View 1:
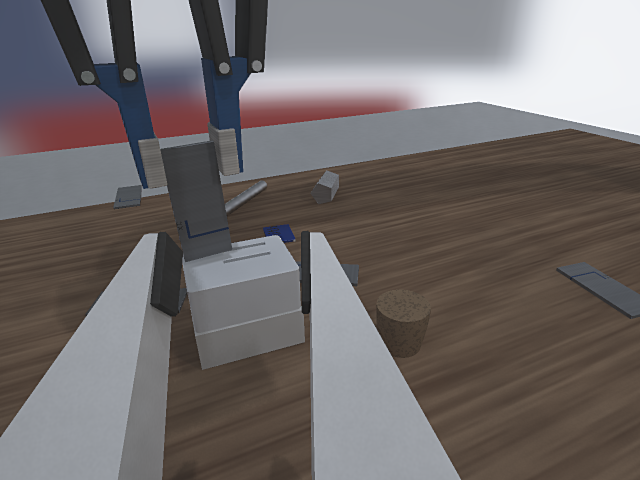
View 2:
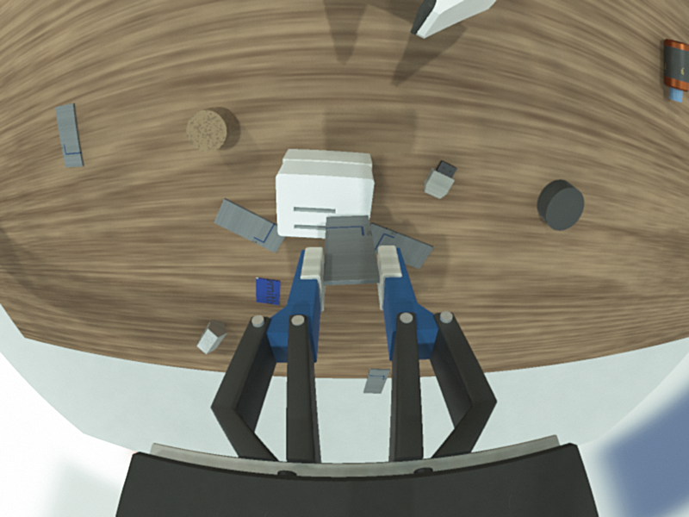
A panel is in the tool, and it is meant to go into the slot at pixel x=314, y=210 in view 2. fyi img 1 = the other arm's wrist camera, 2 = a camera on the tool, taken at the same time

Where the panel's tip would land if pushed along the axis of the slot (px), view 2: x=347, y=213
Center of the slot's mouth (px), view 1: x=247, y=256
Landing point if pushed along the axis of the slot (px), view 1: x=210, y=263
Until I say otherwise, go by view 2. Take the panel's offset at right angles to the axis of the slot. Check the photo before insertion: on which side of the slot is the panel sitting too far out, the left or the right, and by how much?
The right, 20.5 mm
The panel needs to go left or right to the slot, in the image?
Left
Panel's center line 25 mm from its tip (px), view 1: x=200, y=213
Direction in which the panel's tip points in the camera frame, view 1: [0.05, 0.88, 0.48]
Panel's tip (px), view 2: x=347, y=217
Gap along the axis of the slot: 5.4 mm
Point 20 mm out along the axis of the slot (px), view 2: x=311, y=226
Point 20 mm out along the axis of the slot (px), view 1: x=243, y=225
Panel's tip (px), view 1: x=208, y=255
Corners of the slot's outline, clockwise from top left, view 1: x=223, y=260, x=269, y=251, x=270, y=253, x=224, y=262
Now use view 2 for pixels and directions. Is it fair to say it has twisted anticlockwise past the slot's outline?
Yes
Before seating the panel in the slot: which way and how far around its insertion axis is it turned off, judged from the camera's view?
counterclockwise 6°
